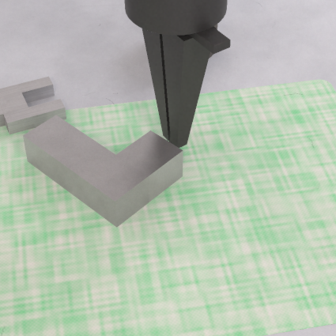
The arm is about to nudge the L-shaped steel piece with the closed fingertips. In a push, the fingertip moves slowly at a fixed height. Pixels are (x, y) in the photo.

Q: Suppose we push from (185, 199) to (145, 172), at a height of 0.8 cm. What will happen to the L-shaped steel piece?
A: It slides, and turns counterclockwise by about 15° (seen from above).
